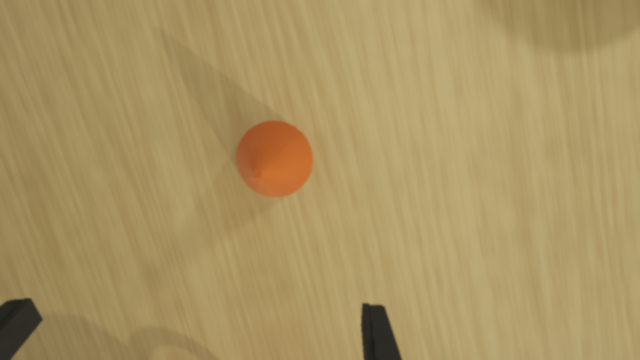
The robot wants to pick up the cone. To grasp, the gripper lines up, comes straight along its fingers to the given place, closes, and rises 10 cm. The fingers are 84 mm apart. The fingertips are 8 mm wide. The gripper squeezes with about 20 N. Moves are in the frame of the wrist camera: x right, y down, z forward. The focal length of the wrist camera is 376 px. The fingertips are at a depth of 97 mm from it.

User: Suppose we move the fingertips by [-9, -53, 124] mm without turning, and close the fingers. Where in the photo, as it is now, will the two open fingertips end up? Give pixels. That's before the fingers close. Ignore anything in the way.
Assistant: [179, 147] and [321, 147]

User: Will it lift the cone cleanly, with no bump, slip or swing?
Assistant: No.
